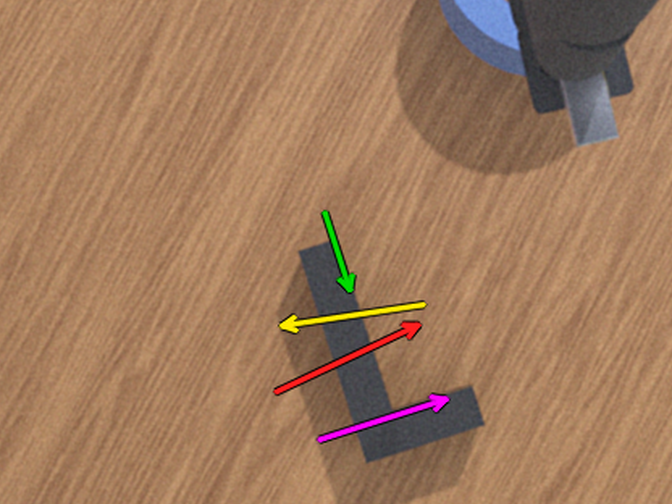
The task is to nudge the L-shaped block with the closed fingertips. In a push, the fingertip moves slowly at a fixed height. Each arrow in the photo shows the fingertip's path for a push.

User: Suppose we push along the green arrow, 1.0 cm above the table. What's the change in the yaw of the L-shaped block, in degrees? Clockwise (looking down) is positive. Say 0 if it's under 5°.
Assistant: 0
